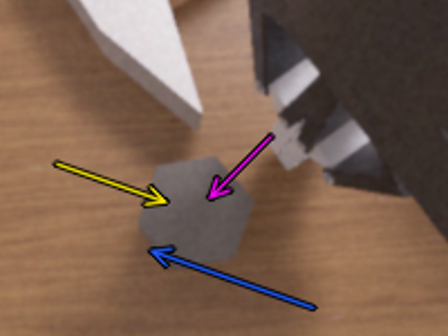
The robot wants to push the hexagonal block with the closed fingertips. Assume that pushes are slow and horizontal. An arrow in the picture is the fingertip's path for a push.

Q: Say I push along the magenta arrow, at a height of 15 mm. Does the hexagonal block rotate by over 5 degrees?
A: No
